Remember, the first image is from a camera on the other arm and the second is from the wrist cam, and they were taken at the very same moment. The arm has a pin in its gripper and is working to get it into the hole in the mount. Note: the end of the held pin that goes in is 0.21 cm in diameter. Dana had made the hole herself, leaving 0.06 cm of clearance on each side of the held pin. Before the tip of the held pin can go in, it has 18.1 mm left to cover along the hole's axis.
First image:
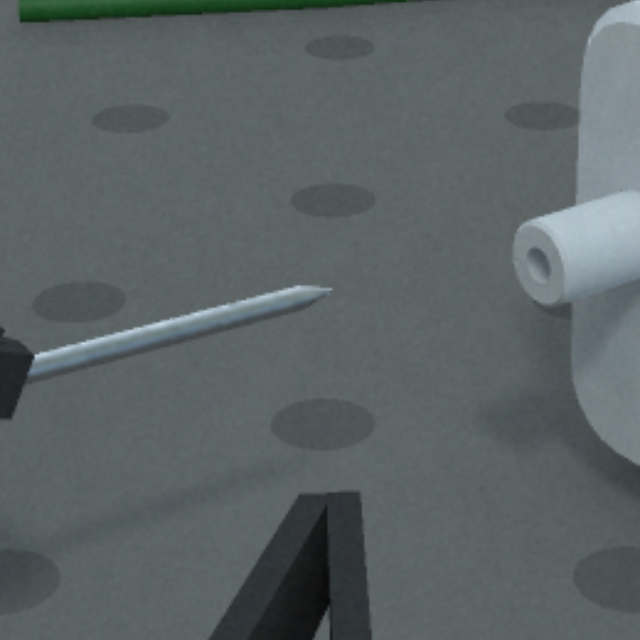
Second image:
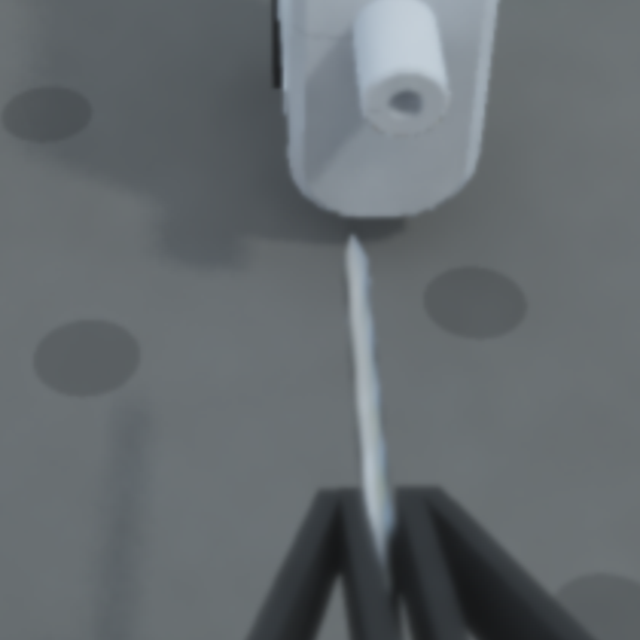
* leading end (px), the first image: (331, 289)
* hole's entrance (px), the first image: (538, 265)
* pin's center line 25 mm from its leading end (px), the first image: (72, 358)
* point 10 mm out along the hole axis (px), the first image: (448, 294)
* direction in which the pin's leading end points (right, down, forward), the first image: [0.83, -0.21, 0.52]
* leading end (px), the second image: (352, 236)
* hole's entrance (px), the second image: (405, 105)
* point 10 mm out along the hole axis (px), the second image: (416, 175)
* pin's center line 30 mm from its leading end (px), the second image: (377, 517)
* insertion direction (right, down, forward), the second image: [-0.03, -0.70, 0.71]
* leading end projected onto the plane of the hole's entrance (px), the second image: (338, 103)
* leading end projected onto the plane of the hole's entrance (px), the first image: (495, 238)

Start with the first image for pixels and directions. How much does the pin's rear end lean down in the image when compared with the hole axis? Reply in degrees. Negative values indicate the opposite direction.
-2

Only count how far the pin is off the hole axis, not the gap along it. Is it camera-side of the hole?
No.

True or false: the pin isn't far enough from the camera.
False
